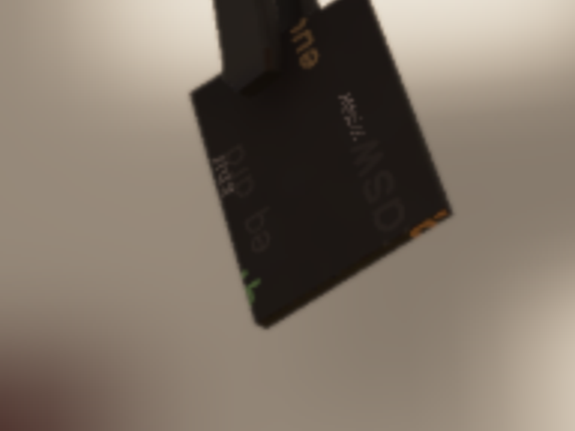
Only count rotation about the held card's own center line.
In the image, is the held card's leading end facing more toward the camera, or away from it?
Toward
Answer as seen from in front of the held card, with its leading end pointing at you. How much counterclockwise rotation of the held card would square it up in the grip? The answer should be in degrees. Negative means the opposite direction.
15
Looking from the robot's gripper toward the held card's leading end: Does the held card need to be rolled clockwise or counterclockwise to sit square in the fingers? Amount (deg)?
Clockwise, 15°
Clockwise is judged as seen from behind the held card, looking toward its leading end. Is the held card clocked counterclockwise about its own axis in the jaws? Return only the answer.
Yes
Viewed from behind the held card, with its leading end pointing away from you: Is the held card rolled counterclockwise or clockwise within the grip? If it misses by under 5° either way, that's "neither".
Counterclockwise
